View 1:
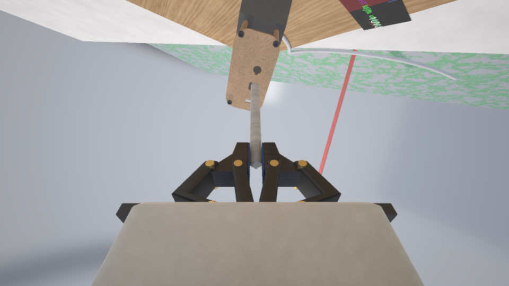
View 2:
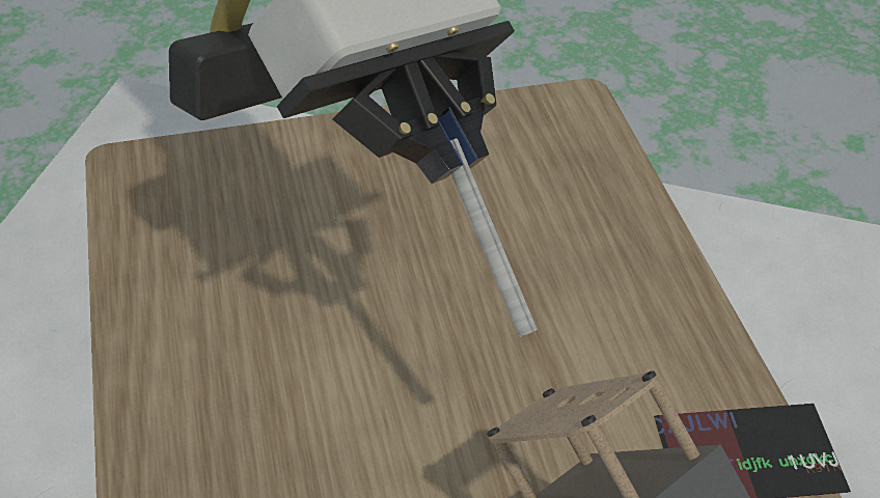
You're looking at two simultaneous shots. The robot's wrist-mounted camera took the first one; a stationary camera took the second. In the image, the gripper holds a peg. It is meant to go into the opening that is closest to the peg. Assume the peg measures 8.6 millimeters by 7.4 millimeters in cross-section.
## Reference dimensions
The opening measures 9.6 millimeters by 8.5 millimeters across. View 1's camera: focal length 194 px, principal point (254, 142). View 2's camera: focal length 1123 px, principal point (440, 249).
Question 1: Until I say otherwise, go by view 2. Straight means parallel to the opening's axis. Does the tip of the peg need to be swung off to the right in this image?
Yes.
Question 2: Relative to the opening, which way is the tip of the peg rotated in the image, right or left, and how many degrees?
Left, 6 degrees
